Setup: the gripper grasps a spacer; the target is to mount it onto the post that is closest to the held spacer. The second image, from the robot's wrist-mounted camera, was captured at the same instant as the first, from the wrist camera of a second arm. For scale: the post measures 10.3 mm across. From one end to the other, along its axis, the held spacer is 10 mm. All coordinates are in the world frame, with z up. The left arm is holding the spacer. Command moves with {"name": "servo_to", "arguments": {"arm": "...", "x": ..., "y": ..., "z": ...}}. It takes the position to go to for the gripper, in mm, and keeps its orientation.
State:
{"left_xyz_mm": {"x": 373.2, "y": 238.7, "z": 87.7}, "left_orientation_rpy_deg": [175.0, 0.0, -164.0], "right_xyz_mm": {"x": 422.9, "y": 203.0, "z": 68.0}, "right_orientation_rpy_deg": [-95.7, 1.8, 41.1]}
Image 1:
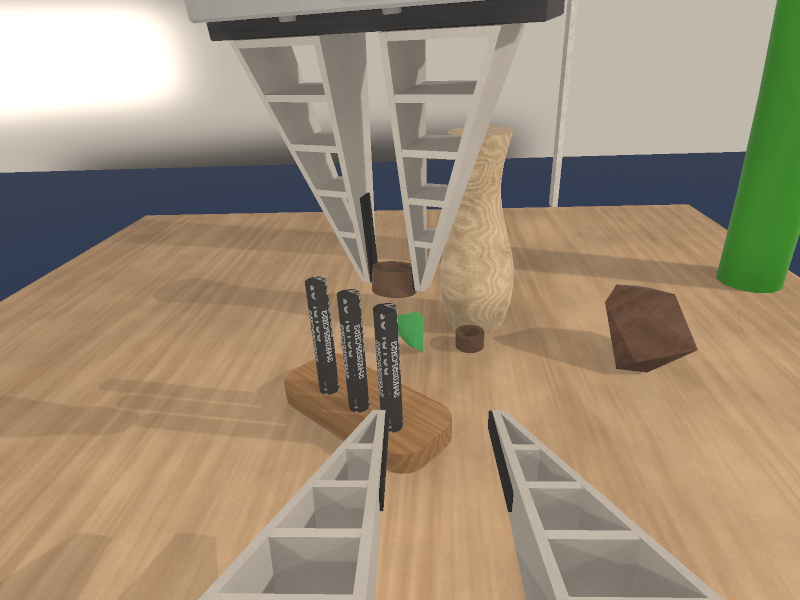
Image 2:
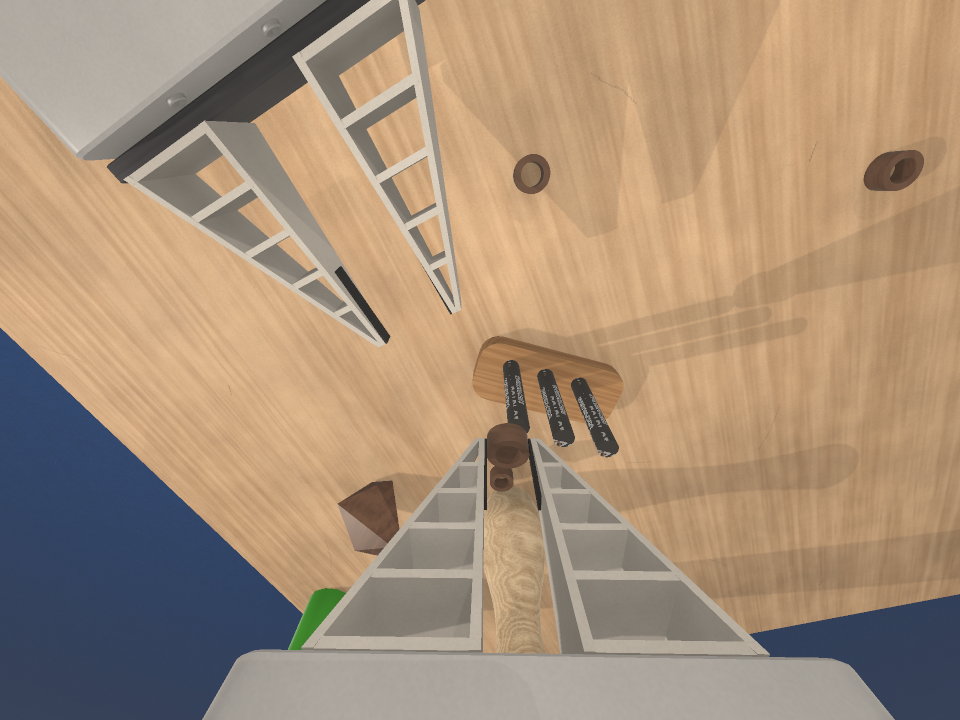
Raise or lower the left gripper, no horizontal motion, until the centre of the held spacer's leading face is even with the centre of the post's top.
{"name": "servo_to", "arguments": {"arm": "left", "x": 373.2, "y": 238.7, "z": 77.5}}
